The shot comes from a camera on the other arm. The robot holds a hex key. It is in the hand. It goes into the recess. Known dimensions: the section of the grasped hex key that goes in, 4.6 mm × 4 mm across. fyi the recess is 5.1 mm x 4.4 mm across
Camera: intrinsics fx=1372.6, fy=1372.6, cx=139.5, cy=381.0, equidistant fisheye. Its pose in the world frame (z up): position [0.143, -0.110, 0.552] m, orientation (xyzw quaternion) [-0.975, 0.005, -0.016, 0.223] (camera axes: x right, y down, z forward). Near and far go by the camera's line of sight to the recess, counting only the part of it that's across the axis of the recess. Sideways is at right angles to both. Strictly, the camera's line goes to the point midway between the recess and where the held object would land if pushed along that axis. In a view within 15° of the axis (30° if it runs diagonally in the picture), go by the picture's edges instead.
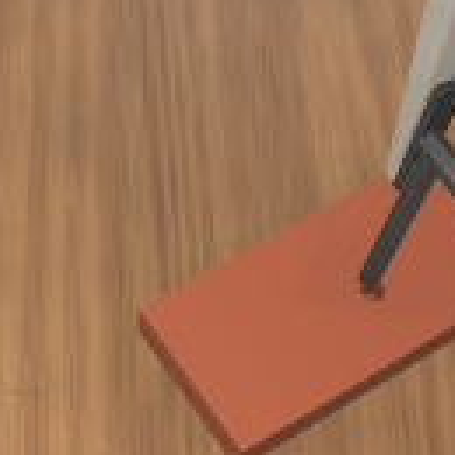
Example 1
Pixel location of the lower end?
(369, 278)
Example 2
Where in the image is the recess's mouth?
(373, 290)
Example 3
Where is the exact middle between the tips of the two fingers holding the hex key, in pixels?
(450, 233)
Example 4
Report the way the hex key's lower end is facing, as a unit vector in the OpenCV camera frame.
[-0.06, 0.33, 0.94]
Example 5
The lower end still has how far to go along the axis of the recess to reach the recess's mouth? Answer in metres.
0.0048 m
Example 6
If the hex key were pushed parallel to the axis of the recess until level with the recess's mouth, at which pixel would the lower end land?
(364, 291)
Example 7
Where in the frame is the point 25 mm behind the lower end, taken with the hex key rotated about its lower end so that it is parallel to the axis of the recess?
(395, 202)
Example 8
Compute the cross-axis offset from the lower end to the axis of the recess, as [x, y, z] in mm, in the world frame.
[1.7, 0.2, 0.0]
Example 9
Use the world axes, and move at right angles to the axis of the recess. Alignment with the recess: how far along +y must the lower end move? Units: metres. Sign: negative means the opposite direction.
0.0002
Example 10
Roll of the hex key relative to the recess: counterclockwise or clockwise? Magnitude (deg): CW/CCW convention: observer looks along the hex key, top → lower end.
Hard to tell from this view: probably between 26° clockwise and 13° counterclockwise. I'd look again from closer, or from another side.
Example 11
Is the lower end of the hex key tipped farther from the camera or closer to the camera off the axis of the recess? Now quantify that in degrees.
5° farther
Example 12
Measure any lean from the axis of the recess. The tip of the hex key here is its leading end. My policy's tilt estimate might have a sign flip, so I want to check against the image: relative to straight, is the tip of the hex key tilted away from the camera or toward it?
The tip is tilted away from the camera.
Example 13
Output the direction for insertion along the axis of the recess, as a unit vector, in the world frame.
[0.00, 0.00, -1.00]
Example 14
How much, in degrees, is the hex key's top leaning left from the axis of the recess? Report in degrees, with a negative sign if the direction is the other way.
-4
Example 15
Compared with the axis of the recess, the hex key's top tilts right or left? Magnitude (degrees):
4° right
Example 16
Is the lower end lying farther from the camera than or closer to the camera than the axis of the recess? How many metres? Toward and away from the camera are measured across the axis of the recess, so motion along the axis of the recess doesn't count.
0.0008 m closer
